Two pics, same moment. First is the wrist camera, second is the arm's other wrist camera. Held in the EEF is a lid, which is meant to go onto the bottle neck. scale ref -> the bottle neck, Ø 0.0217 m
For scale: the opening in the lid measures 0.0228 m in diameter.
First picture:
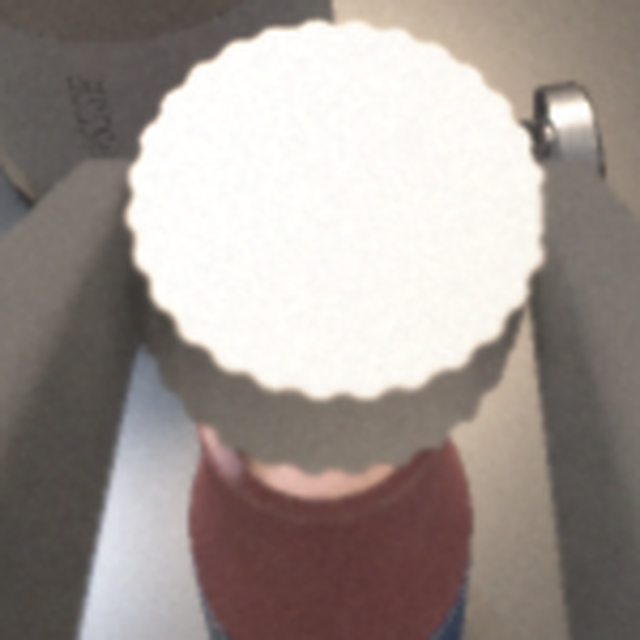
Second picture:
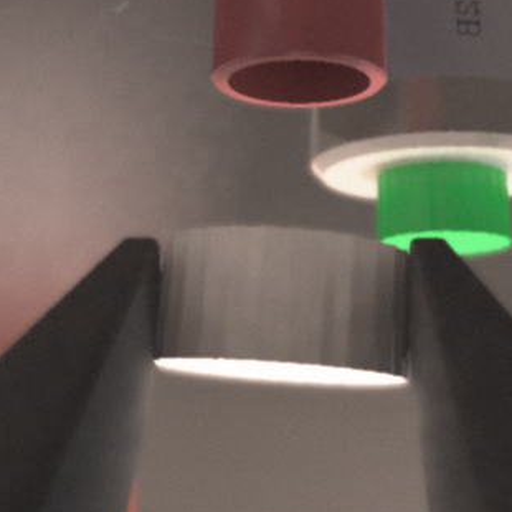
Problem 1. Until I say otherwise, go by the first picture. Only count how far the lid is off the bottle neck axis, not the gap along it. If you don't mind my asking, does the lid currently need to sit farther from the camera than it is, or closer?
farther

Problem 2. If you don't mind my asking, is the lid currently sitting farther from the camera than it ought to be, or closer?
closer

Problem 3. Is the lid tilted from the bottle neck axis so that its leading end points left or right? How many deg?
4 degrees left

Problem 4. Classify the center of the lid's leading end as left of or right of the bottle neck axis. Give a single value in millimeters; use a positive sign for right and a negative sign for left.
+1.1

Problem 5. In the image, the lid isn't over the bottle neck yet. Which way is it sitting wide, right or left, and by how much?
Right, 1.1 mm
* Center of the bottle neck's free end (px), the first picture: (322, 390)
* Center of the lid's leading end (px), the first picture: (330, 285)
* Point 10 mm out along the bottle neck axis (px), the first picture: (319, 339)
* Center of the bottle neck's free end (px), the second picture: (299, 83)
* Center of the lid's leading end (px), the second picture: (288, 250)
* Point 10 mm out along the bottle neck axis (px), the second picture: (298, 162)
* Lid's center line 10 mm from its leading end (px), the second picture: (282, 338)
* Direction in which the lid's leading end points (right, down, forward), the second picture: [0.07, -0.93, 0.37]
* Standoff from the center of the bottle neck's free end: 20.6 mm
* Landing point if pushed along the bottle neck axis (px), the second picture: (290, 81)
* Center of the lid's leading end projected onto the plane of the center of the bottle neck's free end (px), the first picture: (336, 396)

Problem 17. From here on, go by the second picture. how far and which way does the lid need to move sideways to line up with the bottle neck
1.1 mm right
